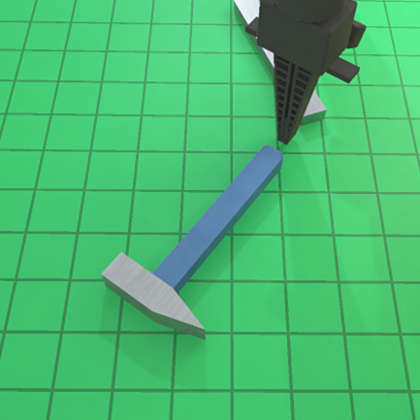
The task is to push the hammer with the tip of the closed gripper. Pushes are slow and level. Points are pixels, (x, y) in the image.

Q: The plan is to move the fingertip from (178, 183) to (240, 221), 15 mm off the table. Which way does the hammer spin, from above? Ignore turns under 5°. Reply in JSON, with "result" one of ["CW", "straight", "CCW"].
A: {"result": "CW"}

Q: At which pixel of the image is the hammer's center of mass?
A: (157, 285)

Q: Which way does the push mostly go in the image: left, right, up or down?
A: right
